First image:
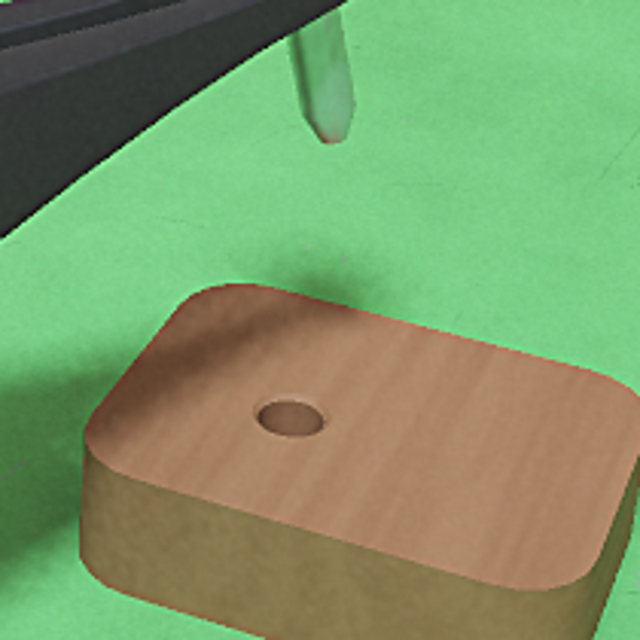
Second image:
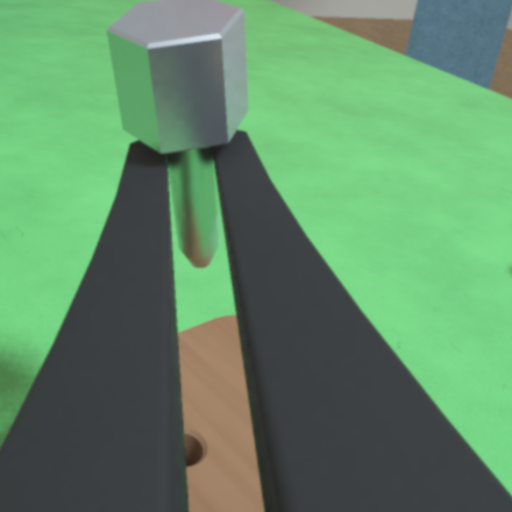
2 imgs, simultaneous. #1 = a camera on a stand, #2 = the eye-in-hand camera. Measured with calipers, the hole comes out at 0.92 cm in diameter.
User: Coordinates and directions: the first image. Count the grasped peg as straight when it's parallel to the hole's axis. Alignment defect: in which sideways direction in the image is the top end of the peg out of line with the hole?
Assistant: Left
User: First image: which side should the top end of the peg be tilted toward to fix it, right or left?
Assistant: right
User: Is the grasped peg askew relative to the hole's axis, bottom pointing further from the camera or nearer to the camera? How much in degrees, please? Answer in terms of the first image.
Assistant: 2° nearer
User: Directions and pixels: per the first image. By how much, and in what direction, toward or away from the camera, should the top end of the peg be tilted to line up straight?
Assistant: 2° toward the camera
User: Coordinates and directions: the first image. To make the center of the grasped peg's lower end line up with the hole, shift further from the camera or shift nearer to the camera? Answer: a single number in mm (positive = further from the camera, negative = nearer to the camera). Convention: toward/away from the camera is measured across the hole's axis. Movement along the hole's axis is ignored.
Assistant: -1.9
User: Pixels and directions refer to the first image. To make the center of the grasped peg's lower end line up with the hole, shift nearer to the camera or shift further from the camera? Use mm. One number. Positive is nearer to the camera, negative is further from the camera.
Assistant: 1.9
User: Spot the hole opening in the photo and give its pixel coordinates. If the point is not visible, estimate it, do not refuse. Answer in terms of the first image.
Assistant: (291, 414)
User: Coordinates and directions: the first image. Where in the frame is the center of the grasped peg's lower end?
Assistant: (333, 138)
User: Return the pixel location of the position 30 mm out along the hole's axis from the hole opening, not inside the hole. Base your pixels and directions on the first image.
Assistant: (309, 224)
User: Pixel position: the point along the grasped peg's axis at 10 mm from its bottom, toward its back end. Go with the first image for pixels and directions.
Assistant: (321, 69)
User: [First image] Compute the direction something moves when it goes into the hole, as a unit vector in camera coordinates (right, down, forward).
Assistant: [-0.06, 0.92, 0.39]
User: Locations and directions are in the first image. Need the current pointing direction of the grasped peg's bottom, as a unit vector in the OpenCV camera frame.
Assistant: [0.19, 0.93, 0.33]
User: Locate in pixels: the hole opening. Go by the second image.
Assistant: (181, 446)
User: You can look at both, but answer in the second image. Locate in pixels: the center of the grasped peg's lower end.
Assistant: (200, 261)
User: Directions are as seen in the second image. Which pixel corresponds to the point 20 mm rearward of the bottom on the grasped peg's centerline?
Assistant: (191, 170)
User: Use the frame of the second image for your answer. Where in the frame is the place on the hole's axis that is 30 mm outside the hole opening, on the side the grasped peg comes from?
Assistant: (195, 326)
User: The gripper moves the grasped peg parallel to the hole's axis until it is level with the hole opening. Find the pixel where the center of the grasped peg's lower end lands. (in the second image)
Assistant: (180, 435)
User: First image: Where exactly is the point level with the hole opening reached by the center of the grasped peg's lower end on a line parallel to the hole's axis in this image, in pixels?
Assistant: (307, 408)
